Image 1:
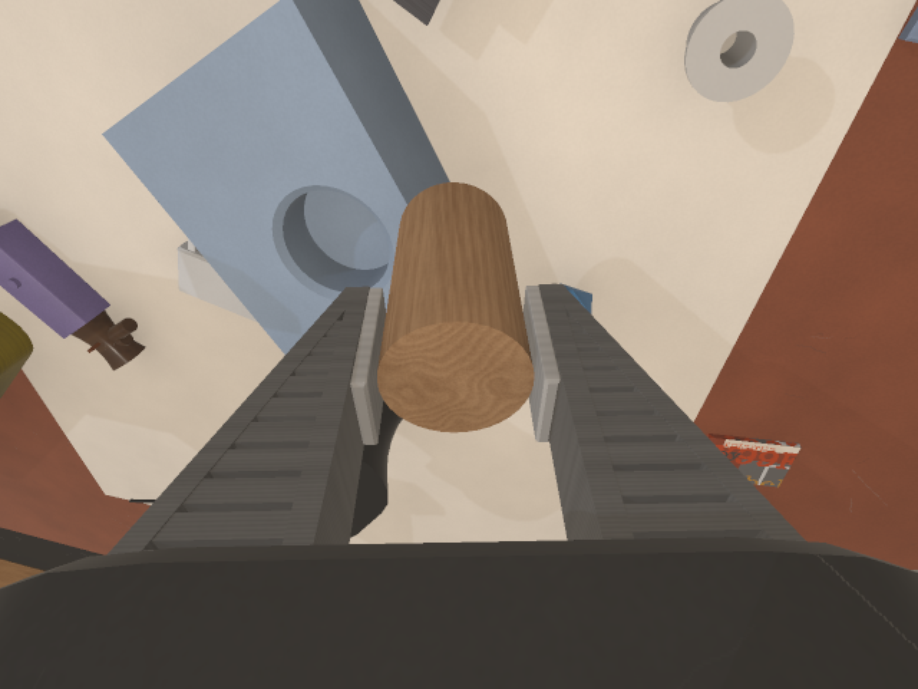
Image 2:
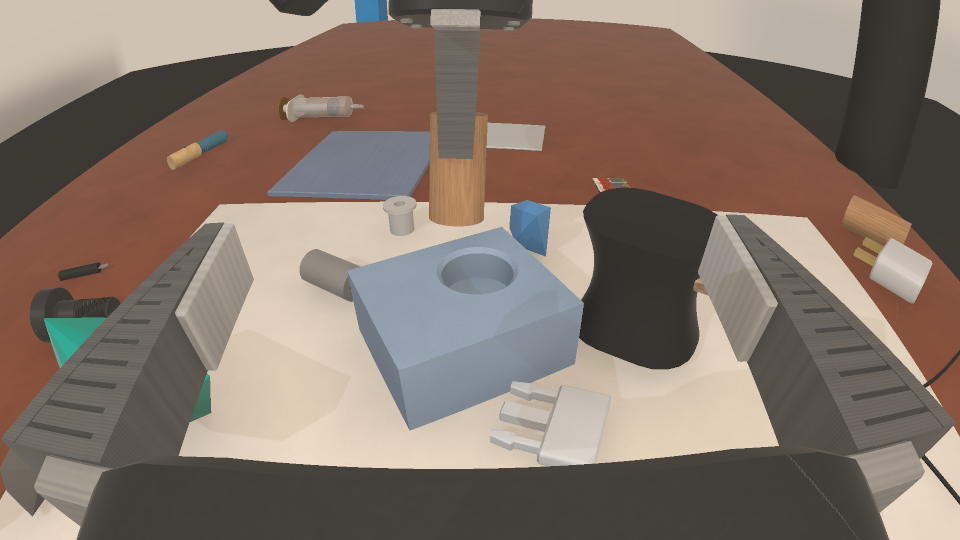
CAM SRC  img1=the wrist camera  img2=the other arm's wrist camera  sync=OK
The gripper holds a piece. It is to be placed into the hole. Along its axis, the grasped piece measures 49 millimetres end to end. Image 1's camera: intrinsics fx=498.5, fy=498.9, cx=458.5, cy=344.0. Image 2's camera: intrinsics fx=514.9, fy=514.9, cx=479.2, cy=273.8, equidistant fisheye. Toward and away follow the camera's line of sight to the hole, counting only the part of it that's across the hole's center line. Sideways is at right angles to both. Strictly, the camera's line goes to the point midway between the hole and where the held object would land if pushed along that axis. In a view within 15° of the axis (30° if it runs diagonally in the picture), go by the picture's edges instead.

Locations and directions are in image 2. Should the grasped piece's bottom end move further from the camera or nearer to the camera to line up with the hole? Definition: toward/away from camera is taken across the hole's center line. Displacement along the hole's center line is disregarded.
nearer
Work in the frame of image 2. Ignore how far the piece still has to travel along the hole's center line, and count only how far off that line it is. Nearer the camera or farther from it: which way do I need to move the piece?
Nearer the camera.
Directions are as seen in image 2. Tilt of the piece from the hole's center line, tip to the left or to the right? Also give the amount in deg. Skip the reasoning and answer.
left, 3°
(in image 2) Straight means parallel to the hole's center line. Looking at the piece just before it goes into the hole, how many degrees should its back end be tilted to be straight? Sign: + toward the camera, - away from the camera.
+12°
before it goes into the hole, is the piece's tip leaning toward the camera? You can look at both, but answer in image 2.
yes
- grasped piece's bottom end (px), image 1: (453, 234)
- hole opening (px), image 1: (332, 248)
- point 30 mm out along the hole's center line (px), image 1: (279, 310)
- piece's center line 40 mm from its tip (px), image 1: (455, 346)
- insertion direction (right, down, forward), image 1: [0.20, -0.61, 0.77]
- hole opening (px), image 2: (477, 269)
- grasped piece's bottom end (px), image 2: (456, 217)
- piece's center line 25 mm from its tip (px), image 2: (457, 165)
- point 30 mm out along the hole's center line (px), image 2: (476, 205)
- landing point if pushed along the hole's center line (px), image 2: (456, 227)
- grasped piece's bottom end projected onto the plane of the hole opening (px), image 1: (458, 224)
